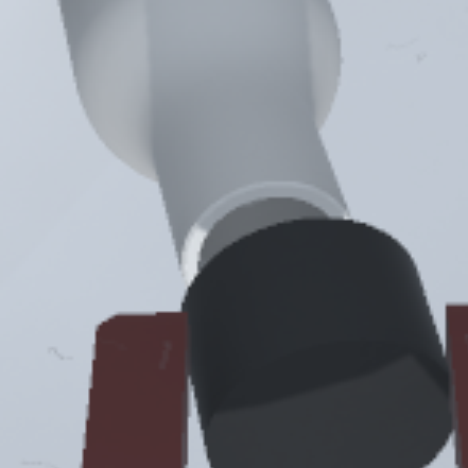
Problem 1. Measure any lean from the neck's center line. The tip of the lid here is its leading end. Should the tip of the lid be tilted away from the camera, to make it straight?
Yes

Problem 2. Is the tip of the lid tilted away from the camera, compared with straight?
No

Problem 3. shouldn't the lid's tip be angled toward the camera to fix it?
no

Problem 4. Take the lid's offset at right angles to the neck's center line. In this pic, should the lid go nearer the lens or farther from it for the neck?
Farther
